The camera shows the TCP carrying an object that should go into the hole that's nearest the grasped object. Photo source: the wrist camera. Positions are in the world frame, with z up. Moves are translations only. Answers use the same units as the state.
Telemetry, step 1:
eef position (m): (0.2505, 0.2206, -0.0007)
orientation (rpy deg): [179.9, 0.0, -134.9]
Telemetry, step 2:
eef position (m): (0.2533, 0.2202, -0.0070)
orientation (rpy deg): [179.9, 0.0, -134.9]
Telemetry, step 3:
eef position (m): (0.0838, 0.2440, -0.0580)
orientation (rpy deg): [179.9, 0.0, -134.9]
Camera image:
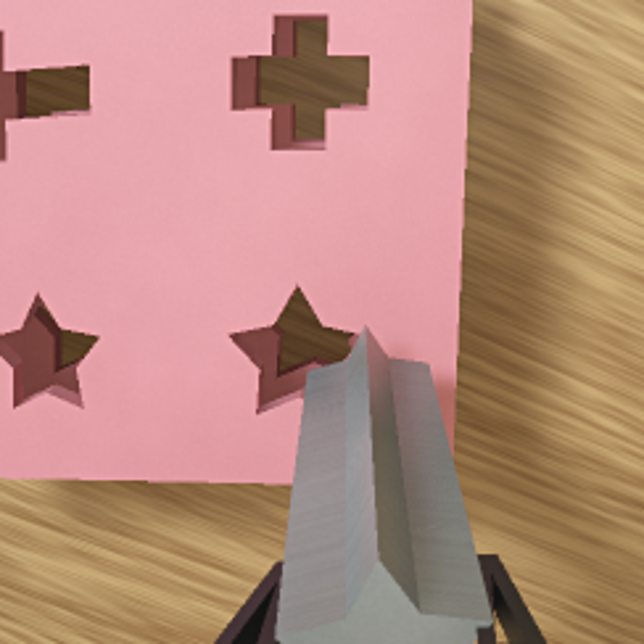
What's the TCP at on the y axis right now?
0.2440

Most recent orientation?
[179.9, 0.0, -134.9]

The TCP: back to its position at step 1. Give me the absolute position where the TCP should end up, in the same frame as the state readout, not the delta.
(0.2505, 0.2206, -0.0007)
